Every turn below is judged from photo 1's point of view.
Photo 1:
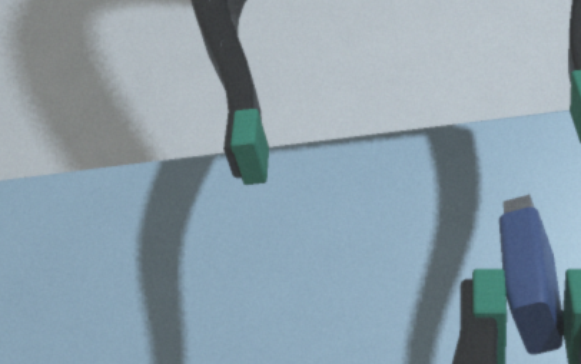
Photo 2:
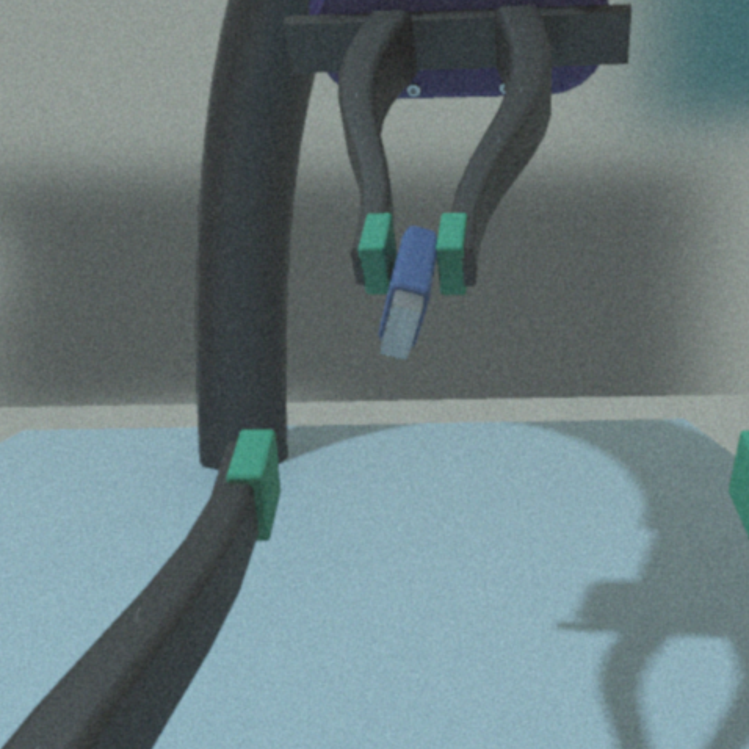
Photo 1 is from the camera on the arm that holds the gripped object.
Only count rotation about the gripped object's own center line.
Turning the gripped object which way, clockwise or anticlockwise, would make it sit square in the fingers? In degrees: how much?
18° clockwise
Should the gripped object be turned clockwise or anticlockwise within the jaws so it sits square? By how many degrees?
18° clockwise
